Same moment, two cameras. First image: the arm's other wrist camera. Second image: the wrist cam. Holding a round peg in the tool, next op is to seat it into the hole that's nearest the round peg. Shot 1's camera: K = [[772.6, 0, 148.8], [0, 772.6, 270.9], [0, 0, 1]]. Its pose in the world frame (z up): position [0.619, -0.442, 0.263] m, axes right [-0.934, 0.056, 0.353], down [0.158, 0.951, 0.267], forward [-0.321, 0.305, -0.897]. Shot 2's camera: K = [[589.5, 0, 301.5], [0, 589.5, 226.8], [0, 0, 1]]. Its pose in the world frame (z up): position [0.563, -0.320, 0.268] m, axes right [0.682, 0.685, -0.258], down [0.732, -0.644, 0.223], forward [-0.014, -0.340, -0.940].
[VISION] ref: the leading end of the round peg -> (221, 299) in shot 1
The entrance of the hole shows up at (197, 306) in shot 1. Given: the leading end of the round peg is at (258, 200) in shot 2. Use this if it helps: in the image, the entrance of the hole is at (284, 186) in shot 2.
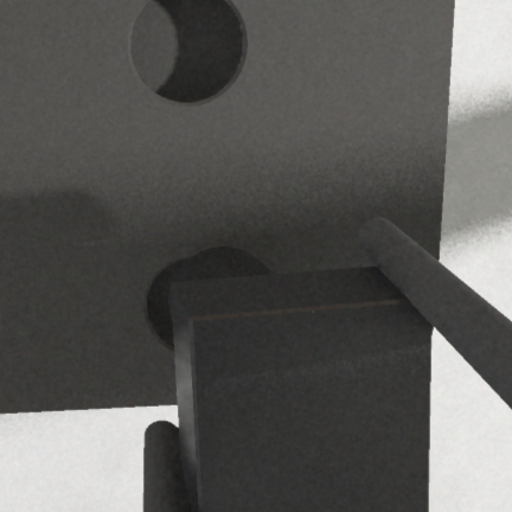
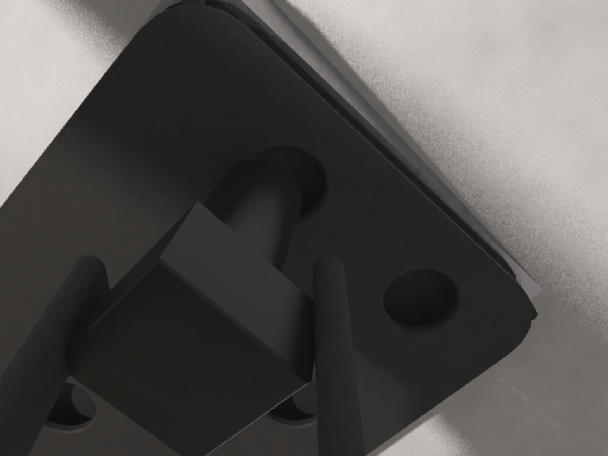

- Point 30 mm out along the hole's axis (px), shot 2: (281, 233)
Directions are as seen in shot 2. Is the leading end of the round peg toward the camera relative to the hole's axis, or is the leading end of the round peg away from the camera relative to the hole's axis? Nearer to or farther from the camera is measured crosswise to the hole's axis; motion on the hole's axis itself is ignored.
Away
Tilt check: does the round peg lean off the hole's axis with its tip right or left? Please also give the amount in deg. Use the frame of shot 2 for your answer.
Right, 8 degrees
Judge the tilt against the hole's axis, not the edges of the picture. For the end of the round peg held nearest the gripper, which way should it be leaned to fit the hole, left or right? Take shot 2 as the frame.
right
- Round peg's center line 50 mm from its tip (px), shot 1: (275, 371)
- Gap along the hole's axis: 9.6 mm
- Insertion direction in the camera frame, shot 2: [0.00, -0.47, 0.88]
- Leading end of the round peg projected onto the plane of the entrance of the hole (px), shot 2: (260, 186)
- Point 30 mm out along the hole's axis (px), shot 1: (206, 356)
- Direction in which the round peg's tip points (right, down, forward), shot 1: [-0.09, -0.21, 0.97]
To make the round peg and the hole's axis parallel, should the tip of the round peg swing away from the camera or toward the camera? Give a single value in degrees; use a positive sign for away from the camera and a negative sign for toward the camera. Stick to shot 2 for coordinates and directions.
1
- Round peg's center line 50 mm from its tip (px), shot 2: (211, 300)
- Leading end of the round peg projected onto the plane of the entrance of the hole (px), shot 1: (218, 286)
